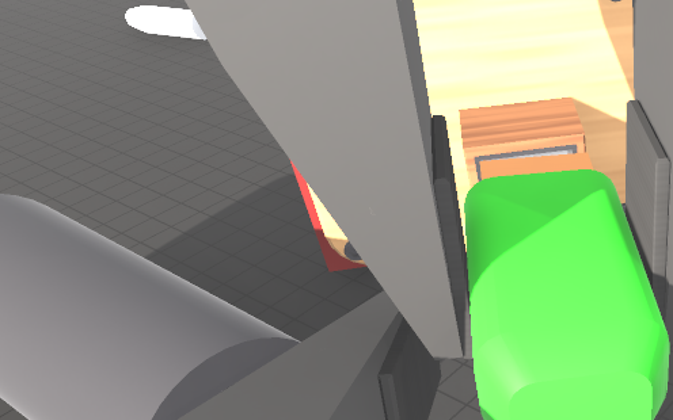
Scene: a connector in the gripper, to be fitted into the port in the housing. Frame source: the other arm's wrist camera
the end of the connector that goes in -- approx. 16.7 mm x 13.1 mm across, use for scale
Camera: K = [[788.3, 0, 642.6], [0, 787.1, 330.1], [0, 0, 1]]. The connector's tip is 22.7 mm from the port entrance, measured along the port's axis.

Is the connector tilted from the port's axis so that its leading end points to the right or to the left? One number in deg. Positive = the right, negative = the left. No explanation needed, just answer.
+1

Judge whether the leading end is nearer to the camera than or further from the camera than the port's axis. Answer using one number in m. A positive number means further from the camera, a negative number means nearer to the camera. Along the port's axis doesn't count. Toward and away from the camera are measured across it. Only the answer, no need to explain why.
-0.0116

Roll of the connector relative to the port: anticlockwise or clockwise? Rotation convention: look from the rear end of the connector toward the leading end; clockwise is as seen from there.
clockwise

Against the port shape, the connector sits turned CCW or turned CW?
CW
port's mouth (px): (530, 186)
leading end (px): (537, 193)
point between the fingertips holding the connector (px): (557, 309)
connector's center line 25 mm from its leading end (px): (555, 283)
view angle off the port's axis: 30°
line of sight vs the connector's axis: 30°
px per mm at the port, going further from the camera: 4.6
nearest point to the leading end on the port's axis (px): (545, 252)
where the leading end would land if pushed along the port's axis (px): (522, 130)
